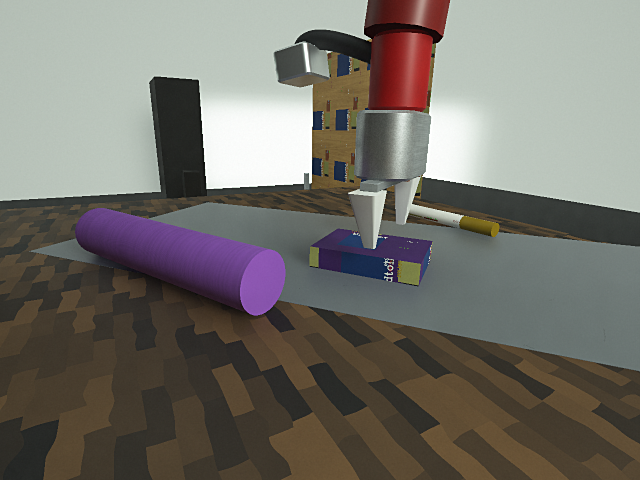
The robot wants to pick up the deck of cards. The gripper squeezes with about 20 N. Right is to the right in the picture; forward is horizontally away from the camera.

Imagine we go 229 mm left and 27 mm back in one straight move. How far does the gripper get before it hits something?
About 91 mm
